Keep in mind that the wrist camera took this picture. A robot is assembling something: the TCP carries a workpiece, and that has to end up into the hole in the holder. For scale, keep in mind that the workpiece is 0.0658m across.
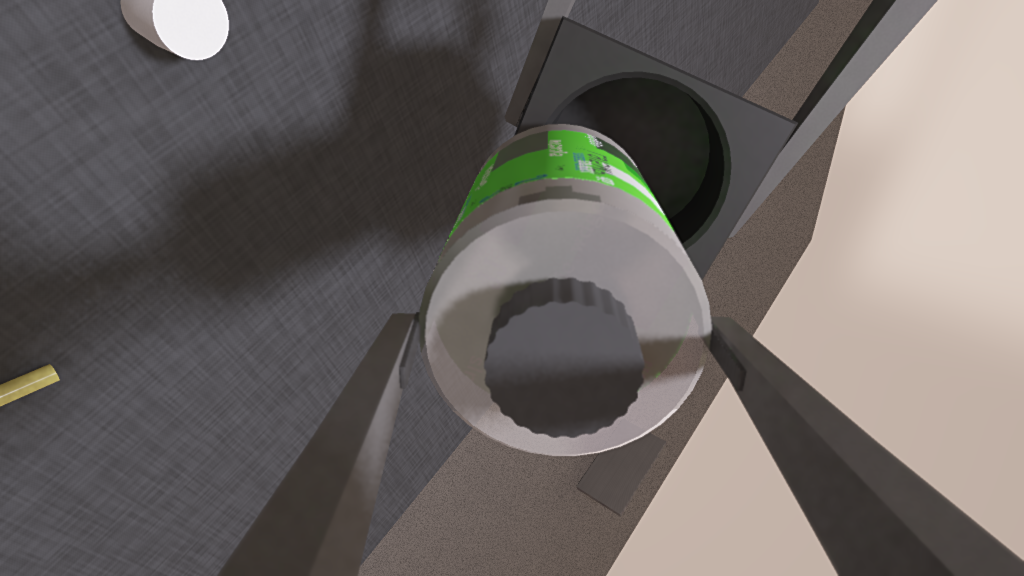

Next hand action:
Tilt the workpiece's back end 6 degrees left and 2 degrees toward the top of the picture, pivoting on its leading end. Shift the workpiece 25 mm right and 14 mm toward the top of the picture. Then push it straight in.
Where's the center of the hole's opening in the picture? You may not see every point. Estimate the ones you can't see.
(628, 175)
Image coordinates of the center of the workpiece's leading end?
(557, 214)
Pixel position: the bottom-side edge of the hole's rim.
(621, 262)
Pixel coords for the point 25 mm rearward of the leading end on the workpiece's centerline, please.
(558, 236)
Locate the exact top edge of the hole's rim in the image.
(635, 77)
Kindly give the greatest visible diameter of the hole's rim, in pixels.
191 px
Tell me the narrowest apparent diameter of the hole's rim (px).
182 px
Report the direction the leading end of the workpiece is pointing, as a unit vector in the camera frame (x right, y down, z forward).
[0.06, -0.42, 0.90]
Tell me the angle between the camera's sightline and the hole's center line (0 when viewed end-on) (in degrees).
11 degrees
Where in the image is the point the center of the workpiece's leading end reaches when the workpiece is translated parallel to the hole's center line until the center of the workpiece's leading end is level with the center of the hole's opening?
(558, 211)
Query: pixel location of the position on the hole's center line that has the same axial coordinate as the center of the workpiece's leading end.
(628, 178)
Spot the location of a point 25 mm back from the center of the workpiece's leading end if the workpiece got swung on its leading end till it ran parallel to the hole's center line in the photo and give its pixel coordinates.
(550, 233)
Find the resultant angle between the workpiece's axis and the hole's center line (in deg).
7 degrees
